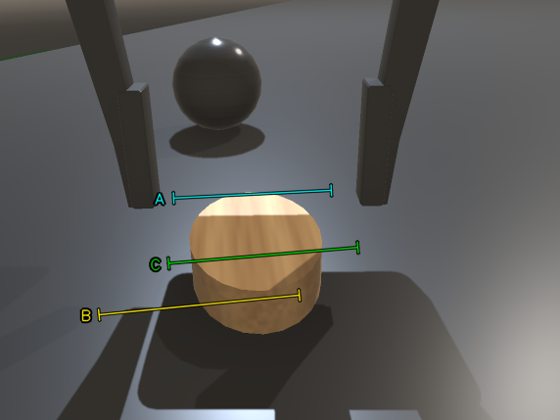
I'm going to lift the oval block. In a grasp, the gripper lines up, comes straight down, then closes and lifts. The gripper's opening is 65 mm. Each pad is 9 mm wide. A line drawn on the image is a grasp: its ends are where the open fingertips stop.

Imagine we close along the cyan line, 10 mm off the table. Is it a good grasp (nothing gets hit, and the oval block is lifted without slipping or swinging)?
No
